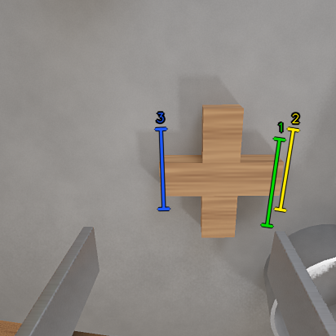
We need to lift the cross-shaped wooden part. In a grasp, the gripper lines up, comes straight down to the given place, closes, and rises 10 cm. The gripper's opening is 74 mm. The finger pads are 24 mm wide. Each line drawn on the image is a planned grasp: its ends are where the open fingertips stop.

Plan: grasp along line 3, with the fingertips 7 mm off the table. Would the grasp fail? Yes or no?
No
